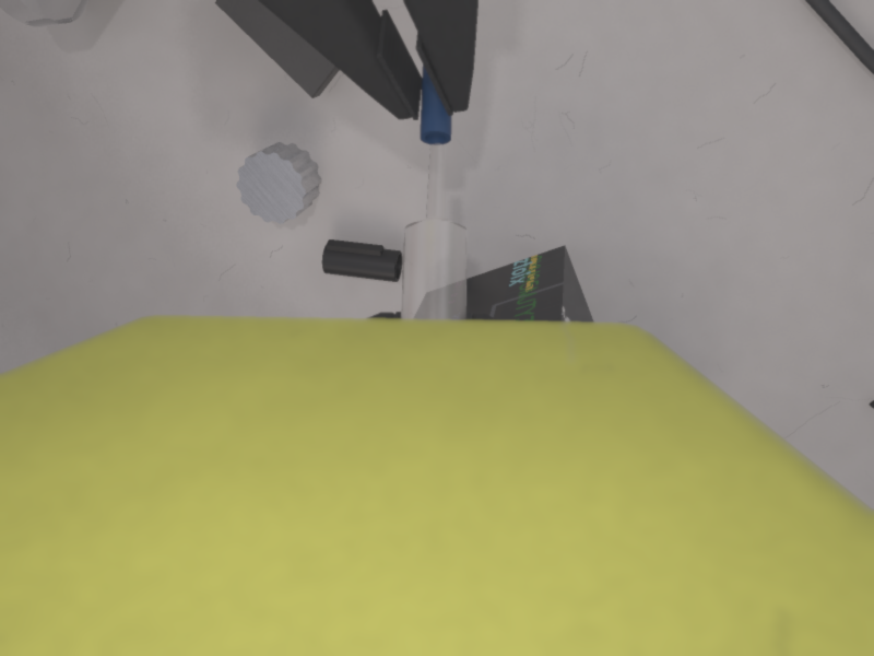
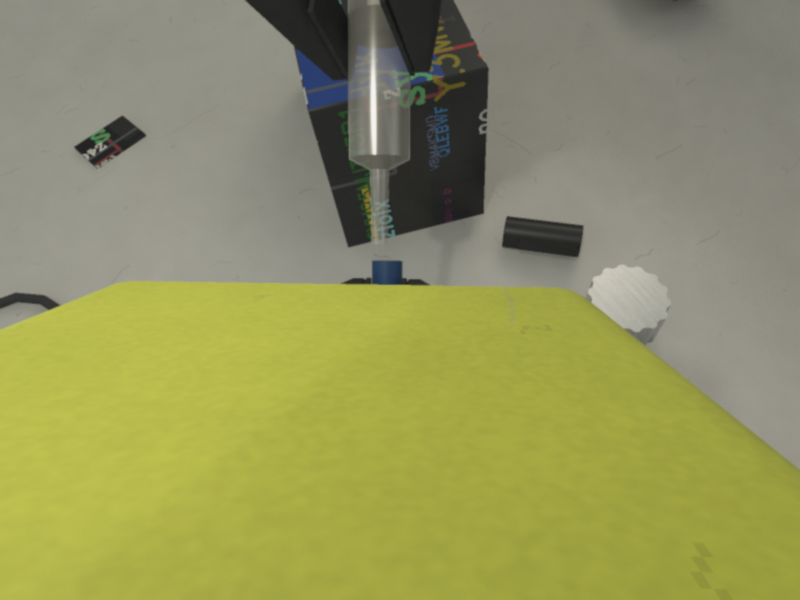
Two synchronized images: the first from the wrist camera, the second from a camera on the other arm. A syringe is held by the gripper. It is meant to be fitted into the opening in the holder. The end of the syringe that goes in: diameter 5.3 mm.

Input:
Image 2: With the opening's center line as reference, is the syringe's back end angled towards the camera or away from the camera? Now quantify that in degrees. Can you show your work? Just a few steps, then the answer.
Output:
If it were straight, the syringe would be seen about 90° from end-on
It's seen about 90° from end-on
Its back end leans 90 - 90 = 0°
So: 0°

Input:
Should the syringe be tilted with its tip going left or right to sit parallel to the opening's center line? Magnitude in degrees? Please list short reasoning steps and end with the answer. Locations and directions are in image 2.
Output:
Tip at [379, 244]
50 mm back along its center line: [379, 59]
If it were straight, that would be at [381, 59]
The difference has a component of 1.8 px left
At about 3.69 px/mm, that's 1.8 / 3.69 = 0.5 mm
Its back end leans asin(0.5 / 50) = 1° that way, so its tip points right
So: left, 1°

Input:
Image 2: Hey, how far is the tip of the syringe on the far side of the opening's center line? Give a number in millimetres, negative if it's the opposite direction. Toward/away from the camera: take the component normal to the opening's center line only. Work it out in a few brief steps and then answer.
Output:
Image 2: tip at [379, 244], opening at [387, 260]
Image 1: tip at [437, 147], opening at [435, 138]
Let g be the gap along the axis, d the offset away from image 2's camera, and s the offset to the right in image 2
s ≈ -2.3 mm
In image 2 it looks 4.6 mm out along the axis: 1.0 g + 0.02 d = 4.6
In image 1 it looks 0.7 mm across the axis (right is positive): 0.39 d - 0.92 s = 0.7
Solving: g = 4.7 mm, d = -3.6 mm
So: -3.6
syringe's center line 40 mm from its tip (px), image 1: [434, 292]
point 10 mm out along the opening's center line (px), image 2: [387, 225]
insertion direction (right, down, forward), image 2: [-0.01, 1.00, 0.09]
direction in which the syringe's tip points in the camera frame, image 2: [0.00, 1.00, 0.09]
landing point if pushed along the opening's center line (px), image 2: [379, 260]
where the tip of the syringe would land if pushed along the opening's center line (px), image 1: [438, 131]

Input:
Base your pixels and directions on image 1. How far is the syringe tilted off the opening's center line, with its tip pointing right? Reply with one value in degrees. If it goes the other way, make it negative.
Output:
0
